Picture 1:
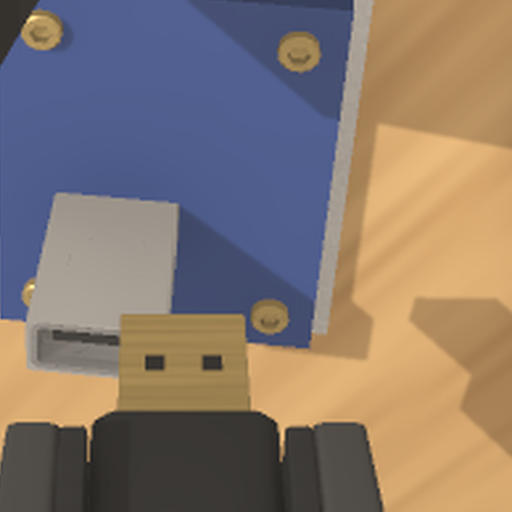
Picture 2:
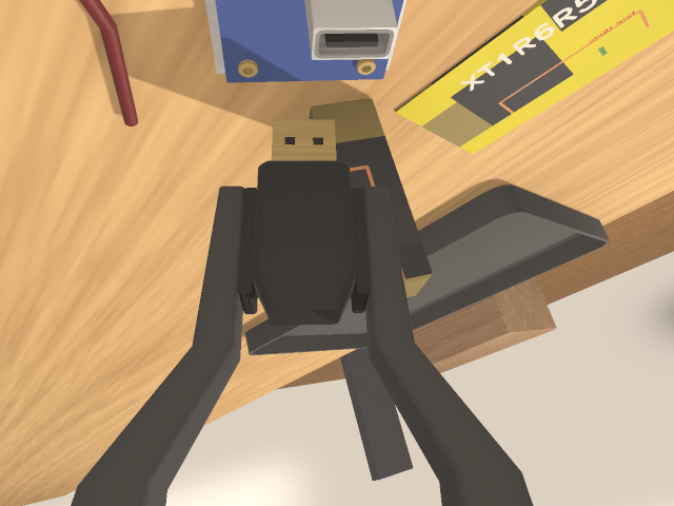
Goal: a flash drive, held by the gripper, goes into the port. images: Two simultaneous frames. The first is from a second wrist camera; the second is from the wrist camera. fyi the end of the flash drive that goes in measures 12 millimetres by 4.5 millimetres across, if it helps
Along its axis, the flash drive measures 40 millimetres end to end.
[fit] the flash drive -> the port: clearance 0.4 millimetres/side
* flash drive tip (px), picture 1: [182, 327]
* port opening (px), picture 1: [95, 351]
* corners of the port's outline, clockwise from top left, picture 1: [36, 327], [154, 339], [152, 374], [36, 362]
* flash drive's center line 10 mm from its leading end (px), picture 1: [184, 419]
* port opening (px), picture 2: [353, 44]
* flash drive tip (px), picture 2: [304, 126]
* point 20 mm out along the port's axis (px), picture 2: [368, 136]
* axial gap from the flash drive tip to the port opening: 8 mm
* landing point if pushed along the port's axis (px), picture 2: [300, 93]
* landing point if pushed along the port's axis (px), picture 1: [187, 267]
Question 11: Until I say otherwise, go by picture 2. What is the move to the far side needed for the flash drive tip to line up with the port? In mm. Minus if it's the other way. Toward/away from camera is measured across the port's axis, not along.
-11
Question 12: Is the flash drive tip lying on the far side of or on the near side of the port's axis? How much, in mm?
11 mm to the far side
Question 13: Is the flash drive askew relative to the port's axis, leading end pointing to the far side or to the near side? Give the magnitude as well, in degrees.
7° to the far side
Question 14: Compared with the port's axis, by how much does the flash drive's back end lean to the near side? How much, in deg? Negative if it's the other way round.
7
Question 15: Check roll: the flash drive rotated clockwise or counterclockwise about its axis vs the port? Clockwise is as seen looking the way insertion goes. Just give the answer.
counterclockwise
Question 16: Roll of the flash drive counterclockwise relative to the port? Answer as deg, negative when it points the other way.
2
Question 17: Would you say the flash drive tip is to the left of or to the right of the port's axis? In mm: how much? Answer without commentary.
11 mm left
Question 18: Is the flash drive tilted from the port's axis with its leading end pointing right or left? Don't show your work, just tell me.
right
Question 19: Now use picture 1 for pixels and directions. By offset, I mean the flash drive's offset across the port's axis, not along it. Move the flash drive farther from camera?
Yes
